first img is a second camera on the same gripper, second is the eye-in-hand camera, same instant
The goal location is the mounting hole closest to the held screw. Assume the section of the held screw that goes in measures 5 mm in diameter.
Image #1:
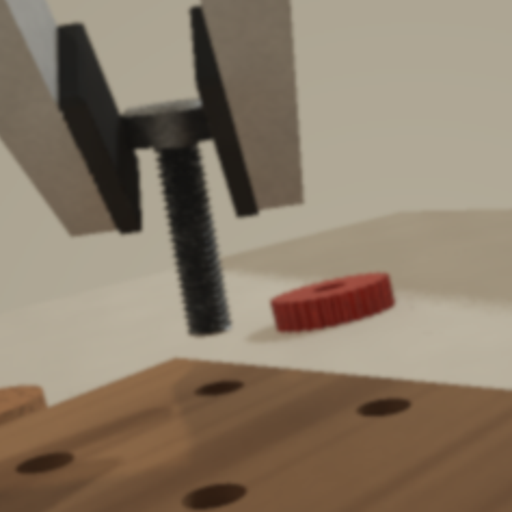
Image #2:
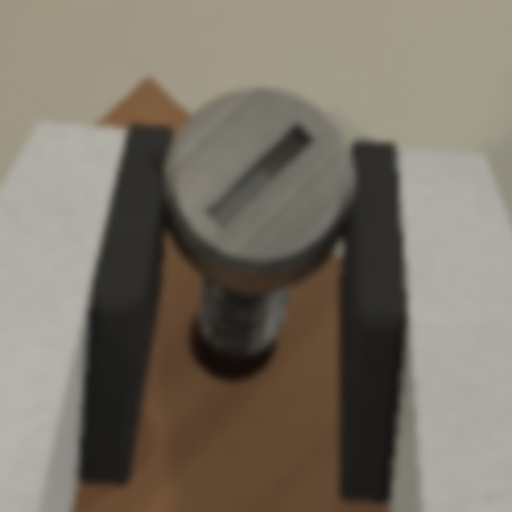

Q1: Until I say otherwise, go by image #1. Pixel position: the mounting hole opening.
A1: x=218, y=388
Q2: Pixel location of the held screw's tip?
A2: x=210, y=330
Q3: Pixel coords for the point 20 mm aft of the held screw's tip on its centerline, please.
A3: x=174, y=134
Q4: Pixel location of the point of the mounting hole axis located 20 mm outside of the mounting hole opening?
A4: x=182, y=200
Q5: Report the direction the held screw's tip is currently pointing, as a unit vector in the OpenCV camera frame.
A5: [0.11, 0.92, 0.37]
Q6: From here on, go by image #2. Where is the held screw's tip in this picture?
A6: x=241, y=314
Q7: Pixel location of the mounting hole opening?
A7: x=233, y=336
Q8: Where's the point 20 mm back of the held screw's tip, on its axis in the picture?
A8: x=257, y=195
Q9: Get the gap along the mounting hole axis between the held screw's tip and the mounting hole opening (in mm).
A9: 7 mm
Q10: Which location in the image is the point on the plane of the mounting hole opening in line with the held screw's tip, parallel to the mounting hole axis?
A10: x=237, y=348
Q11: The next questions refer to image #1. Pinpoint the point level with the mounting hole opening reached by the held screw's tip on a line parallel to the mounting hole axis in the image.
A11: x=221, y=389
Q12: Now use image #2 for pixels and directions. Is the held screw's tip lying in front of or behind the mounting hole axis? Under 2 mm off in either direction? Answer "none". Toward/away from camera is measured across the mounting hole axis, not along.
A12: none
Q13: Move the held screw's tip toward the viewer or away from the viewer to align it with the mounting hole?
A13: Away
